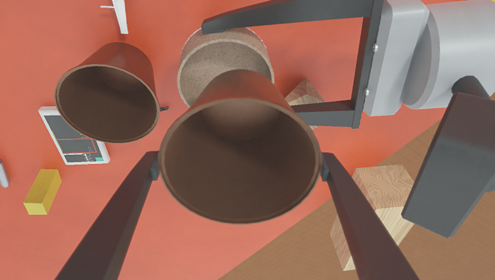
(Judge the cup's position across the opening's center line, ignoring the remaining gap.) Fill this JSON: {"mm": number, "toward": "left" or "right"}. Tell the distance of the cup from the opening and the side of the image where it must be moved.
{"mm": 8, "toward": "left"}
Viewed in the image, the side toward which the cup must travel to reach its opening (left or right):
Left
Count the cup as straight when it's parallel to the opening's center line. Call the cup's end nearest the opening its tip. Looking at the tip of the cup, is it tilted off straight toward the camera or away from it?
Away
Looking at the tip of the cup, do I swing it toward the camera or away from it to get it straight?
Toward
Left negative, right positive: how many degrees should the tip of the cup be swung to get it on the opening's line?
-4°
